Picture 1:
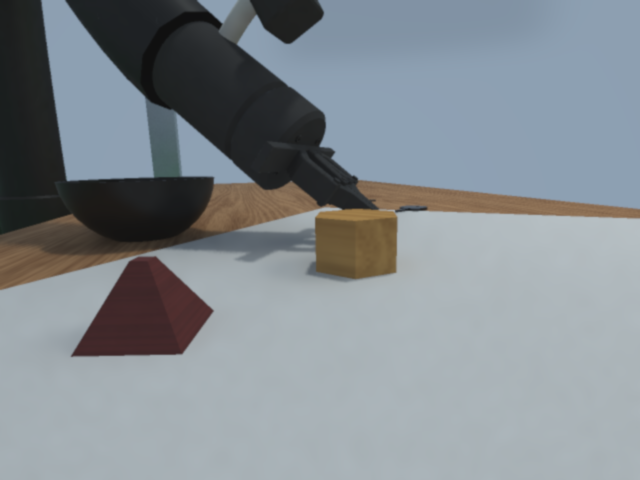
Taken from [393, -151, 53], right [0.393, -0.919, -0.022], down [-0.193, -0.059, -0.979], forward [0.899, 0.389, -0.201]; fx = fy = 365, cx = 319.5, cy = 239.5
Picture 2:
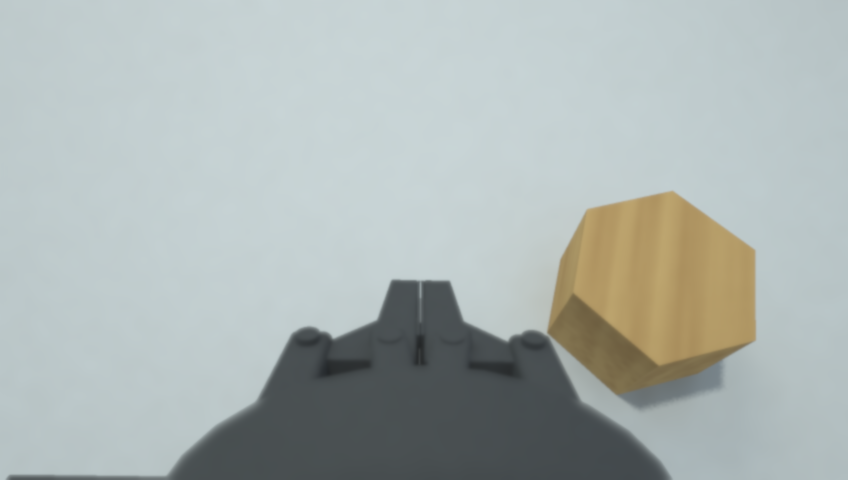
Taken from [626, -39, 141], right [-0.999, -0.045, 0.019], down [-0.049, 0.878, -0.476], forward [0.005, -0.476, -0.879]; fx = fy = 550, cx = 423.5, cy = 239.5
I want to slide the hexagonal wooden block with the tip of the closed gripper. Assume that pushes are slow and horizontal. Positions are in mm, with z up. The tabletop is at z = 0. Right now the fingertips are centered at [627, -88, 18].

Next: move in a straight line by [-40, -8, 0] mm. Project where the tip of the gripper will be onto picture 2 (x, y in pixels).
[584, 281]

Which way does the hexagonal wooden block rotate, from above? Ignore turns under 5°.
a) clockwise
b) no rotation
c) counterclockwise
b

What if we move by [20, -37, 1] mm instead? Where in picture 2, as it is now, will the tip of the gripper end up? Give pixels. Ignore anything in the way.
[352, 171]

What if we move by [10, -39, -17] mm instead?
[391, 203]
